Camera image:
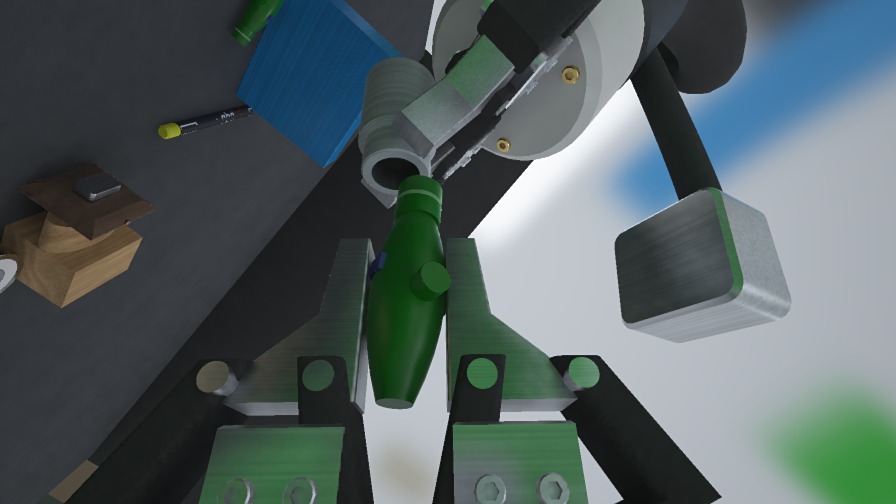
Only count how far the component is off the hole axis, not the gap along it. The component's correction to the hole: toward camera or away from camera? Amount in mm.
Away from camera, 2.4 mm.

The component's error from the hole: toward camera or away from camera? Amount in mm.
Toward camera, 2.4 mm.

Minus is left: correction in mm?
-5.7 mm

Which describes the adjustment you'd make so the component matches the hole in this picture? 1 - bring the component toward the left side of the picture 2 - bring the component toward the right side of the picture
1

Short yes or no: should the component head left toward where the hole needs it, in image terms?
Yes

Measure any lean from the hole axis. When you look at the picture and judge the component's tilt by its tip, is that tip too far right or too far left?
The tip is too far right.

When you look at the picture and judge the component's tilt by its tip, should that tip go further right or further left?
The tip should go further left.

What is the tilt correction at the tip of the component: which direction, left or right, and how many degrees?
Left, 4.5°

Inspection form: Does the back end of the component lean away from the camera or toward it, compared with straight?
The back end leans 3.7° toward the camera.

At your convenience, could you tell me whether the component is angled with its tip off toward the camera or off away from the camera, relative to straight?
Away
